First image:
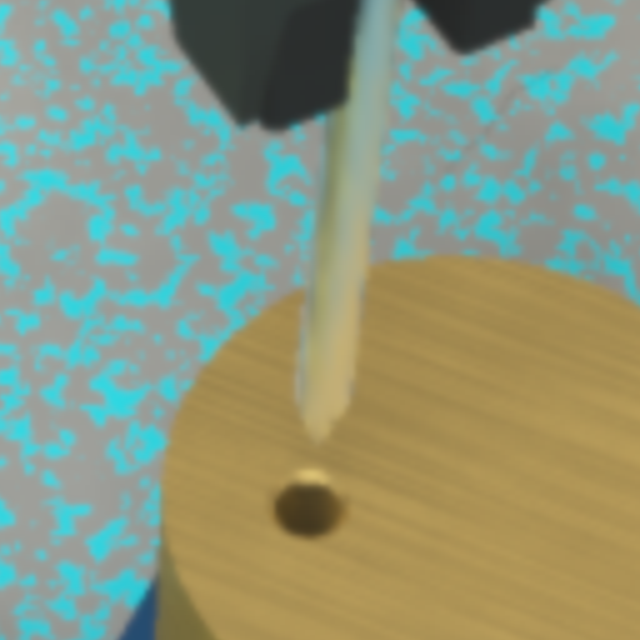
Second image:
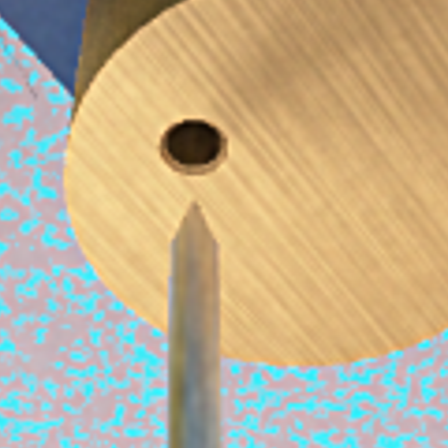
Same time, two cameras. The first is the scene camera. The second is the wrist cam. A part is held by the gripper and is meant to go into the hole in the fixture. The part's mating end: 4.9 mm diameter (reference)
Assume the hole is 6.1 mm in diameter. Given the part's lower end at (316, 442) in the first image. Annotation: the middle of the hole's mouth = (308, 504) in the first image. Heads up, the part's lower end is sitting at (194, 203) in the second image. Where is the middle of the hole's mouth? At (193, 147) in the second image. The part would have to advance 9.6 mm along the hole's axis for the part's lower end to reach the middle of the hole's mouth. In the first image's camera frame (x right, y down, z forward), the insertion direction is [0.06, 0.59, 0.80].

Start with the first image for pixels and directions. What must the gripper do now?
It's lined up and straight, so push it straight in.
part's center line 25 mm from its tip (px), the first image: (337, 267)
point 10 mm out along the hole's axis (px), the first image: (314, 439)
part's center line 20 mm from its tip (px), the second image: (194, 338)
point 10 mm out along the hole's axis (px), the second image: (192, 204)
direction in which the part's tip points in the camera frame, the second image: [0.00, -0.69, 0.72]
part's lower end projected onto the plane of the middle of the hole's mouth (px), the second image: (195, 148)
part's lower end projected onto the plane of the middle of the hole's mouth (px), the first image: (311, 504)
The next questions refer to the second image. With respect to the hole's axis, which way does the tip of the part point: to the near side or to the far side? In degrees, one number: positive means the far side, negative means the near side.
-0.5
